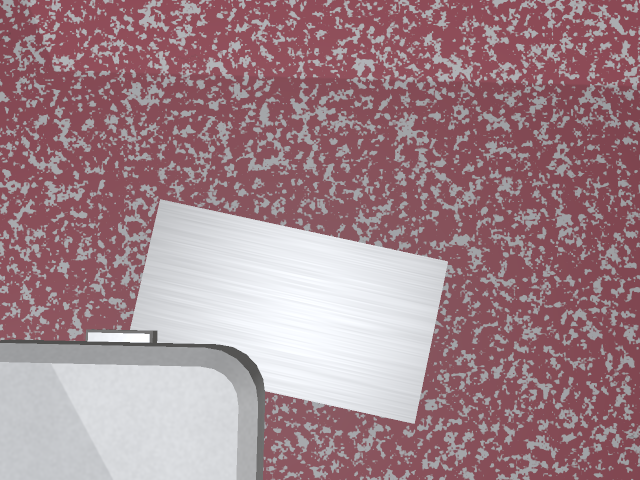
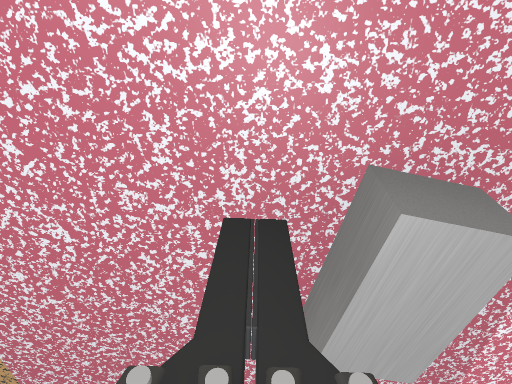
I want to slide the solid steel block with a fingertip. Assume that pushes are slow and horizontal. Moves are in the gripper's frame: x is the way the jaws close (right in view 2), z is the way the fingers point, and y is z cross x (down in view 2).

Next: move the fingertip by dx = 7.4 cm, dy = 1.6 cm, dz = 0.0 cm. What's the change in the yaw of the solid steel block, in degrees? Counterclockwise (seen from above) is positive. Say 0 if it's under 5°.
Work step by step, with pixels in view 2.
The push goes from (254, 233) to (441, 270).
In view 2, it goes mostly right.
The center of mass is at (392, 282). Projected to the push's height, it's at (394, 287).
The push's line passes above the center of mass.
Pushing right, above the center of mass, turns it clockwise.
Answer: -44

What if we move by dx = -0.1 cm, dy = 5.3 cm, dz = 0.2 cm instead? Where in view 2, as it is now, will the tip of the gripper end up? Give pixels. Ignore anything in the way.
(249, 320)
